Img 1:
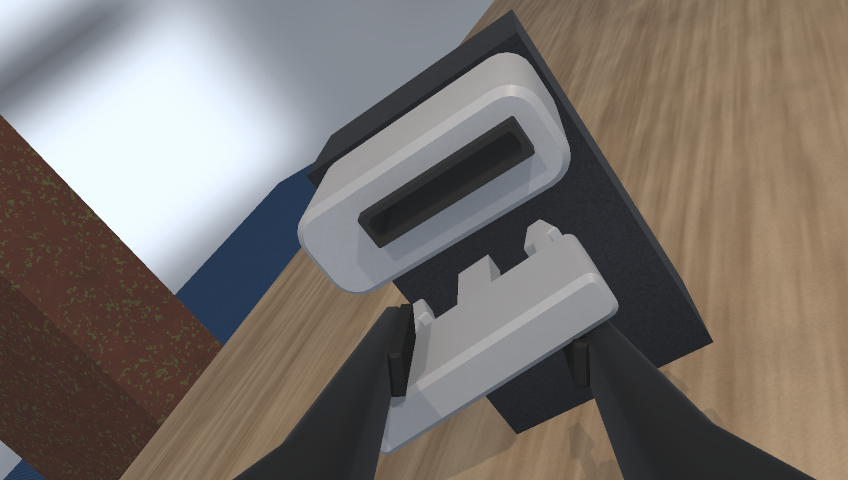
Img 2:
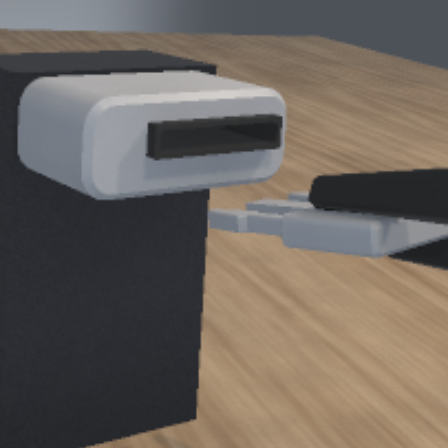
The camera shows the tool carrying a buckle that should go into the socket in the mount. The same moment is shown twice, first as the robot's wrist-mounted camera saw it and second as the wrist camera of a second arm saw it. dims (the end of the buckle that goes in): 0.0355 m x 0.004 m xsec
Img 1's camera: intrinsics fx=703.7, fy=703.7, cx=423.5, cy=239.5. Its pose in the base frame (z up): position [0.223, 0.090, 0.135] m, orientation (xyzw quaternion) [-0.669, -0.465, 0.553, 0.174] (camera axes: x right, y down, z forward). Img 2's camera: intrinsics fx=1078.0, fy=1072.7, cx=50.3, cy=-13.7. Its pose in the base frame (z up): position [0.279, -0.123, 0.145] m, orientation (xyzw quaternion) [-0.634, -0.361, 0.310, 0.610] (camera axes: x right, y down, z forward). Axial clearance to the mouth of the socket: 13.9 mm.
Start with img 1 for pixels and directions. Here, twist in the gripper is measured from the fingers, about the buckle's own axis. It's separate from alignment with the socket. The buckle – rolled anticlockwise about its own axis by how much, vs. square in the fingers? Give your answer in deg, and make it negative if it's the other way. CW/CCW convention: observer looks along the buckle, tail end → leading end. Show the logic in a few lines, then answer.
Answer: Across its leading end, its midline runs from (414, 314) to (546, 226)
Square in the fingers, that would run from (399, 276) to (560, 266)
So it's rolled about 31° anticlockwise
So: 31
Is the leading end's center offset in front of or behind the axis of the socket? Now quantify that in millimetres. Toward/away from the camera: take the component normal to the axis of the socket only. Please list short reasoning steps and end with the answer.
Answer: Img 1: leading end at (479, 271), socket at (443, 187)
Img 2: leading end at (254, 209), socket at (220, 137)
Let g be the gap along the axis, d the offset away from img 1's camera, and s the offset to the right in img 1
s ≈ 8.5 mm
In img 1 it looks 15.5 mm out along the axis: 0.39 g + 0.92 d - 0.07 s = 15.5
In img 2 it looks 12.1 mm out along the axis: 0.67 g - 0.27 d + 0.7 s = 12.1
Solving: g = 13.9 mm, d = 11.6 mm
So: Behind, 11.6 mm
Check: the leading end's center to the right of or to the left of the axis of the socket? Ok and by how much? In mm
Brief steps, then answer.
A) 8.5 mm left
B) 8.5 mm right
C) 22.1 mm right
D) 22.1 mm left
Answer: Leading end at (479, 271), socket at (443, 187)
Gap along the axis ≈ 13.9 mm
Pushed straight in, it lands at (479, 240)
Its miss has a component of 40.0 px to the right
Scale that way ≈ 4.71 px/mm
Offset = 40.0 / 4.71 = 8.5 mm
So: B
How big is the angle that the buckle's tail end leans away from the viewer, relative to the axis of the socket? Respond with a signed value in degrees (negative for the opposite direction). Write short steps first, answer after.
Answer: Leading end at (479, 271)
30 mm back along its center line: (482, 326)
If it were straight, that would be at (477, 363)
The difference has a component of 34.1 px toward the viewer
At about 5.19 px/mm, that's 34.1 / 5.19 = 6.6 mm
Its tail end leans asin(6.6 / 30) = 13° that way, so its leading end points away from the viewer
So: -13
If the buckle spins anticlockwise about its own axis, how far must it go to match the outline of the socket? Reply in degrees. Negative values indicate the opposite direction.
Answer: -1
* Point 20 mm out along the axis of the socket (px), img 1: (437, 229)
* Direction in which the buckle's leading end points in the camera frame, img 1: [0.06, -0.24, 0.97]
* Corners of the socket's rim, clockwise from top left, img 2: (160, 130), (278, 121), (276, 143), (159, 153)
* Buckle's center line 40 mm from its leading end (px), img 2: (404, 223)
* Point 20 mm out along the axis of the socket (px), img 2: (277, 154)
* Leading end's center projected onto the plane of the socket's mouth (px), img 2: (216, 194)
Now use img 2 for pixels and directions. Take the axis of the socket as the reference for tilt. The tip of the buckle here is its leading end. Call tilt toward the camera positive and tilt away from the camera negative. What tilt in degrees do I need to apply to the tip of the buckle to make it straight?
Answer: -4°
